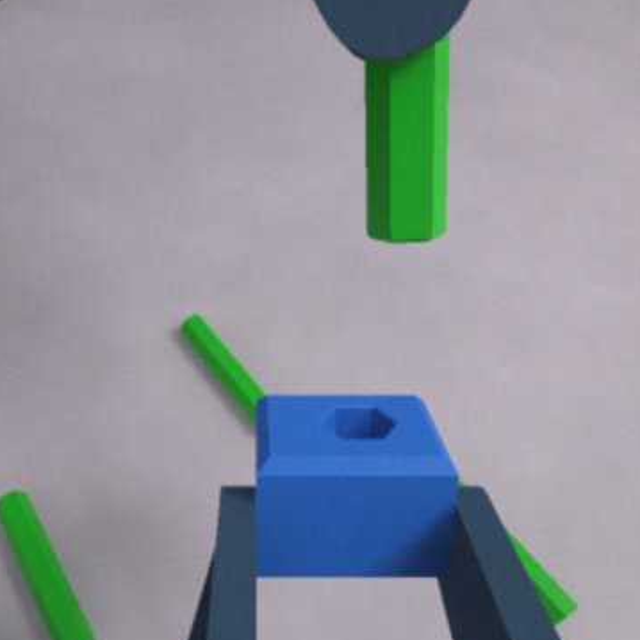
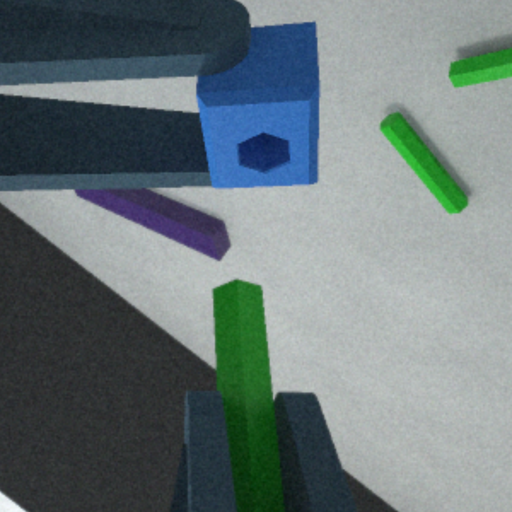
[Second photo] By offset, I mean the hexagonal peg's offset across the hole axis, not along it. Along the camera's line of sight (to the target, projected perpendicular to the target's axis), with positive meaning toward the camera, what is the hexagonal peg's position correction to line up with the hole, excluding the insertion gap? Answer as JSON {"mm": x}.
{"mm": 4}

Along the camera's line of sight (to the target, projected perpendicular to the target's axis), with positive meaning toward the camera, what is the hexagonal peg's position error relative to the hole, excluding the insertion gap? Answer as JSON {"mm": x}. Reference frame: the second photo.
{"mm": -4}

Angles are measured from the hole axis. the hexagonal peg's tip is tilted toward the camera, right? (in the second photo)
no

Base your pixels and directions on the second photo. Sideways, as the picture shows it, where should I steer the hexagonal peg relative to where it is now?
Further right

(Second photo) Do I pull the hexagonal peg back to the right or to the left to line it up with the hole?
right

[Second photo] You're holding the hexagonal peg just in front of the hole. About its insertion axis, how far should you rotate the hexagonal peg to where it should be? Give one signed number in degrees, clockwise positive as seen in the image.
-3°

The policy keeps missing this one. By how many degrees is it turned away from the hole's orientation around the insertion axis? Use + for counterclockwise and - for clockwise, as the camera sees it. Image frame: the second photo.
-3°

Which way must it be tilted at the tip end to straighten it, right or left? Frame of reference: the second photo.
right

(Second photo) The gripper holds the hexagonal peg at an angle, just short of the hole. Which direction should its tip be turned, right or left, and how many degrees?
Right, 5 degrees

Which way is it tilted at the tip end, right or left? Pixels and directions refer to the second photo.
left
